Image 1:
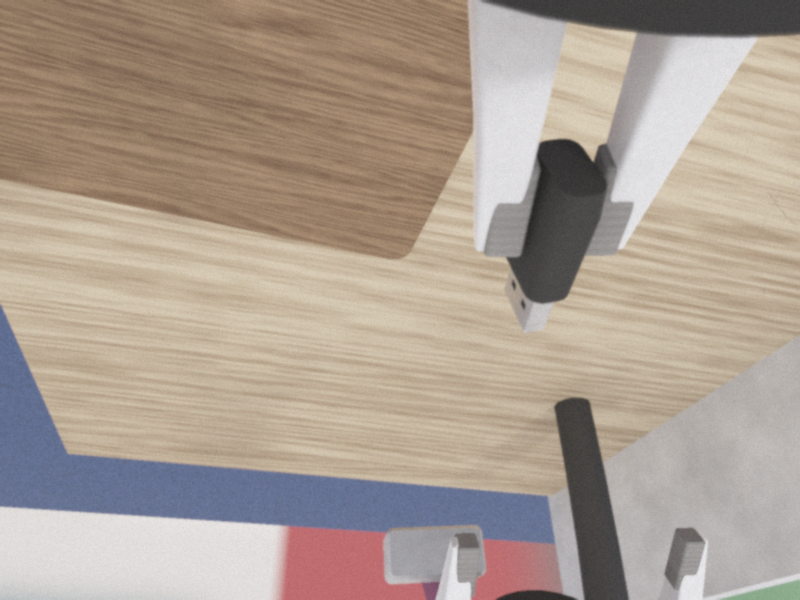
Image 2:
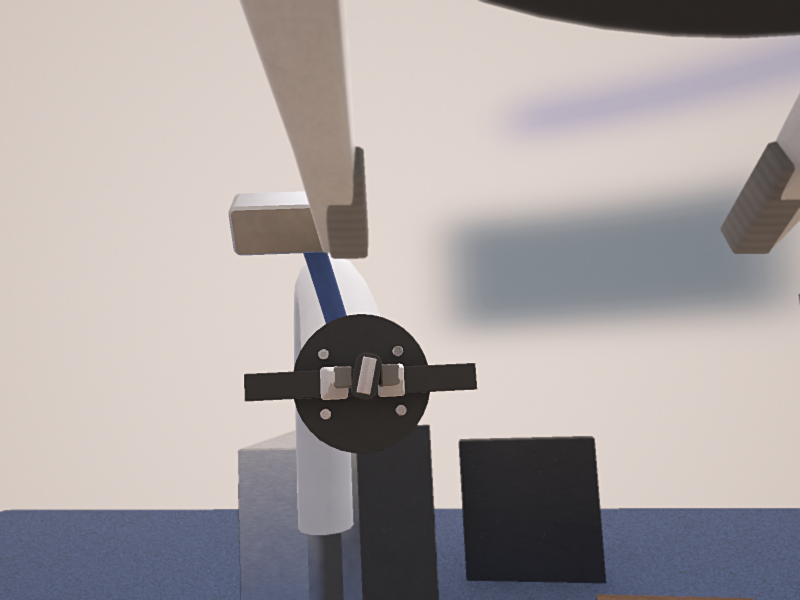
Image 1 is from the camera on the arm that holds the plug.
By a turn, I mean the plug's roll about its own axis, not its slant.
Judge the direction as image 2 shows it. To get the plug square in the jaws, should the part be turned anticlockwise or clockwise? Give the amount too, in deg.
Anticlockwise, 13°
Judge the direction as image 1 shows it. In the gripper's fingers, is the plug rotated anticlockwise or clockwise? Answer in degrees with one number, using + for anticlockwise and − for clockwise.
13
